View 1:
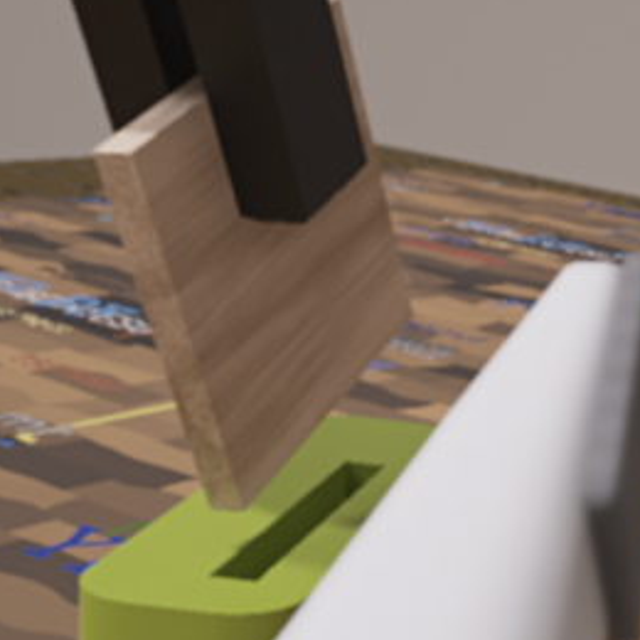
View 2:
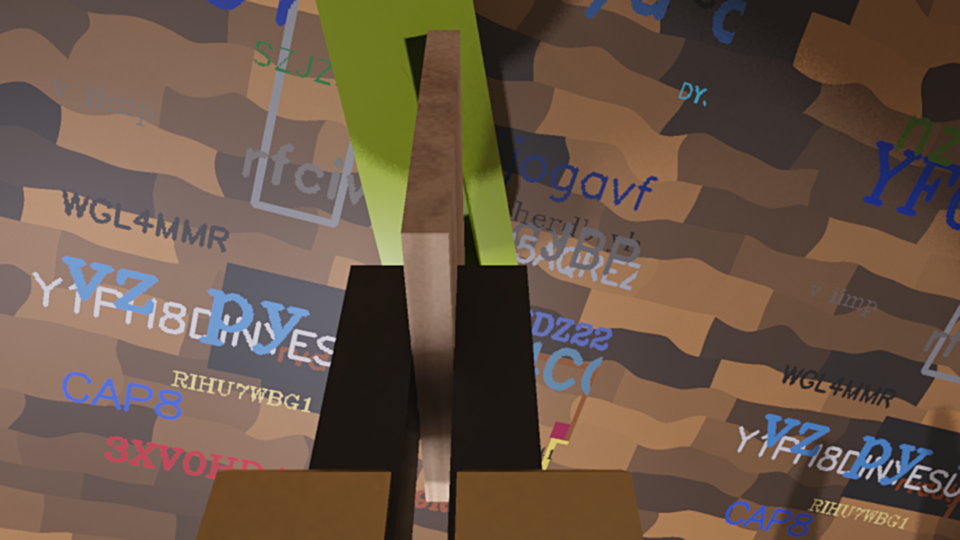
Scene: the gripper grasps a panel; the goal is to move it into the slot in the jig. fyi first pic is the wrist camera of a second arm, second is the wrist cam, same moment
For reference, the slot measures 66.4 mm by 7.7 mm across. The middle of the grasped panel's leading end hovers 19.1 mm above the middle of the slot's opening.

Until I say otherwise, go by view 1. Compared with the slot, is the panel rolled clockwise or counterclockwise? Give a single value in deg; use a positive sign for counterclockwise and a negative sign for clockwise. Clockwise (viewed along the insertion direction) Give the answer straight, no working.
-9.2

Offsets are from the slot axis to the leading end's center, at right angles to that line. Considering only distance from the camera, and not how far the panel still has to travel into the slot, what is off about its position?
It is too far from the camera

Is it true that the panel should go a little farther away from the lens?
No

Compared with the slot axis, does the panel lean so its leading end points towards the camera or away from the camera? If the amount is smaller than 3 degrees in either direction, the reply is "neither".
away

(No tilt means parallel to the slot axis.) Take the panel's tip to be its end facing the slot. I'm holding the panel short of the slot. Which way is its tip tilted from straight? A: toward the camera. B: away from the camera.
B

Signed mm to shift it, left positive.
1.8 mm

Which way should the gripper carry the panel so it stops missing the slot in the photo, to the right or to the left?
It should carry it to the left.

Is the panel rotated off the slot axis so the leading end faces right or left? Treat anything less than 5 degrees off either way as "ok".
right

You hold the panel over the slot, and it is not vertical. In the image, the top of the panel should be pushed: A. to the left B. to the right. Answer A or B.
B
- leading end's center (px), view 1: (320, 405)
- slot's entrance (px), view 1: (306, 514)
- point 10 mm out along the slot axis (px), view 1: (307, 461)
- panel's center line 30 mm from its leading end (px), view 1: (279, 256)
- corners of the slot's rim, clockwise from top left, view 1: (208, 575), (347, 460), (385, 464), (255, 581)
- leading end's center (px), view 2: (448, 168)
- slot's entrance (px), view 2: (447, 170)
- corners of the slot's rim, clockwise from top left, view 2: (404, 38), (436, 32), (485, 284), (457, 289)
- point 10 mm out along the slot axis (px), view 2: (450, 180)
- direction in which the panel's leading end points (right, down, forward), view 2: [0.00, -0.66, 0.75]
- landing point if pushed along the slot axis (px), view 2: (444, 150)
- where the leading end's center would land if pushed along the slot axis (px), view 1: (317, 506)
